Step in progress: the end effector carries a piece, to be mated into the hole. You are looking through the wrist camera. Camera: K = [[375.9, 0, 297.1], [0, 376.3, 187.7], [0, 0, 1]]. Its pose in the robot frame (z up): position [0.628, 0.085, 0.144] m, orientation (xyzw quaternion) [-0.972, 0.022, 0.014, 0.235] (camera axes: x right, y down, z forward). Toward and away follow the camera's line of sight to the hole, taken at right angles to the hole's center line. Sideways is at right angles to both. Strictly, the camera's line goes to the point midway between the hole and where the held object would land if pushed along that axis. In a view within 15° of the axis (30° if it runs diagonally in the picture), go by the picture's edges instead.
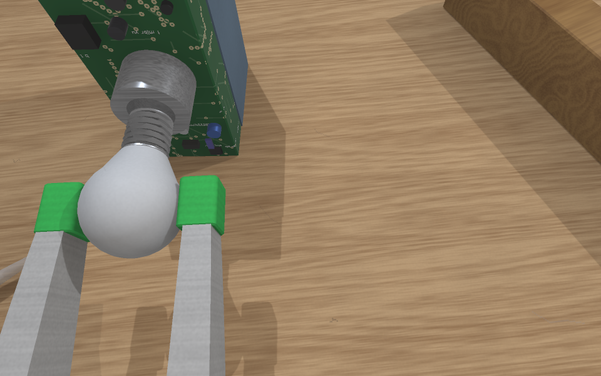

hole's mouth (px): [151, 113]
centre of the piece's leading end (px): [151, 120]
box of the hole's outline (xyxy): [126, 98, 175, 127]
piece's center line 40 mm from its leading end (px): [127, 240]
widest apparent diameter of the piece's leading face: 46 px
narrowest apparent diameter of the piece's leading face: 24 px
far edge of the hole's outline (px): [148, 126]
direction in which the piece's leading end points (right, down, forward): [-0.02, -0.89, 0.46]
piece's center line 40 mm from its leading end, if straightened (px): [124, 240]
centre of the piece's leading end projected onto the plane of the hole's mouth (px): [152, 115]
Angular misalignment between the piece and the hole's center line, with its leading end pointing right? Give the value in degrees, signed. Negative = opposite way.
-1.2
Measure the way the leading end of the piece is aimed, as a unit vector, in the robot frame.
[0.02, 1.00, 0.00]
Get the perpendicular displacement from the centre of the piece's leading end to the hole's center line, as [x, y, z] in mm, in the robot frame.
[0.0, 0.0, 1.1]
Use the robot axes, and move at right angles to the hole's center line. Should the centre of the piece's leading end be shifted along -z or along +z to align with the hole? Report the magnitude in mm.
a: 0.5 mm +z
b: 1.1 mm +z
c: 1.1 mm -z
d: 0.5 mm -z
b
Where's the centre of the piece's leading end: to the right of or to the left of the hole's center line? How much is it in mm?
right, 0.6 mm
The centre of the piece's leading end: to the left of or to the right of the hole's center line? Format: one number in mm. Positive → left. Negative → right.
-0.6
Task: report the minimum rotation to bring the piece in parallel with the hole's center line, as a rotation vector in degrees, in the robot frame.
[0, 0, -1]
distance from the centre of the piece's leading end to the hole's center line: 1.1 mm
